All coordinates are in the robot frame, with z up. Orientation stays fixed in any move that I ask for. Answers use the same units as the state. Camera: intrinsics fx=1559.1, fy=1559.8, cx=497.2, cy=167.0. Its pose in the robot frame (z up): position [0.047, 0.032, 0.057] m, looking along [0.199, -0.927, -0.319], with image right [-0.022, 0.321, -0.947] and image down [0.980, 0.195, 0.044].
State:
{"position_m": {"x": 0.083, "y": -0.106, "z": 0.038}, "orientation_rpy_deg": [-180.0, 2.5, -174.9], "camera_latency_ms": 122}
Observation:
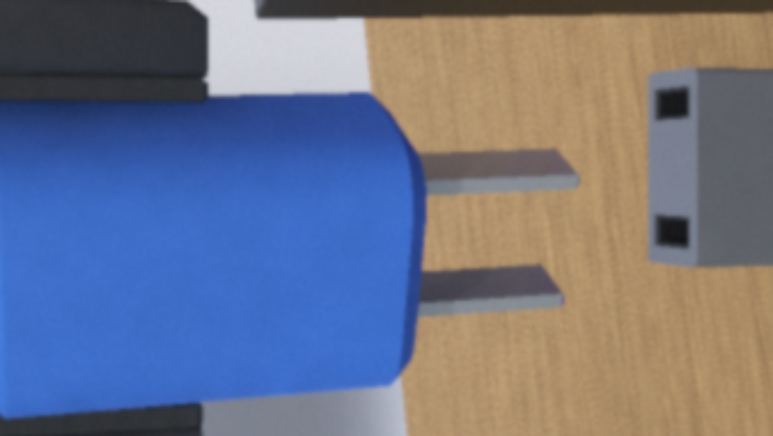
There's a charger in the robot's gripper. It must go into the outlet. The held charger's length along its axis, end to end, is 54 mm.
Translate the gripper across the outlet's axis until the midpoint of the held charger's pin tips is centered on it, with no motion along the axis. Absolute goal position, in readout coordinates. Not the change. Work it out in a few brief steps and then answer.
Now at {"x": 0.083, "y": -0.106, "z": 0.038}
Move by {"x": -0.006, "y": 0.000, "z": 0.000}
x: 0.083 - 0.006 = 0.077
y: -0.106 + 0.000 = -0.106
z: 0.038 + 0.000 = 0.038
Answer: {"x": 0.077, "y": -0.106, "z": 0.038}
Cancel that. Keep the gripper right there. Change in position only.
{"x": 0.000, "y": 0.000, "z": 0.000}
